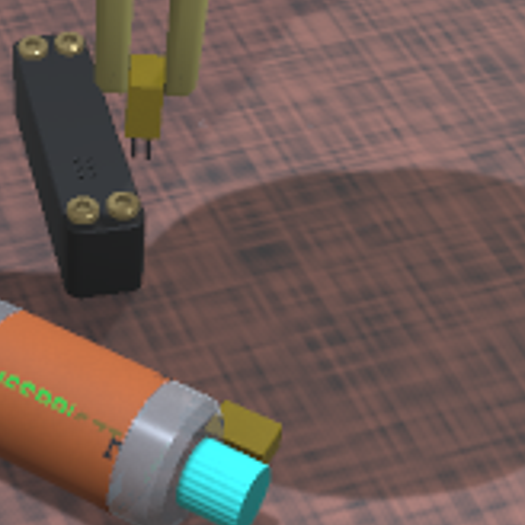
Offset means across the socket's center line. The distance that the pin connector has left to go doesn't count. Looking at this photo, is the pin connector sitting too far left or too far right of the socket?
It's sitting too far right.
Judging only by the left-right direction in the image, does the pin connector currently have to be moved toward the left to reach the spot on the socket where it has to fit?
Yes
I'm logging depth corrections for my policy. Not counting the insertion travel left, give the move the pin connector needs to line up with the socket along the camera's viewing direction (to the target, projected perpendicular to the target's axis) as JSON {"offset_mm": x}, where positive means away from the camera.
{"offset_mm": 39}
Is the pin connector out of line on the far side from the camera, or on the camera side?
On the camera side, 39 mm.
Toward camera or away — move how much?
39 mm away from the camera.
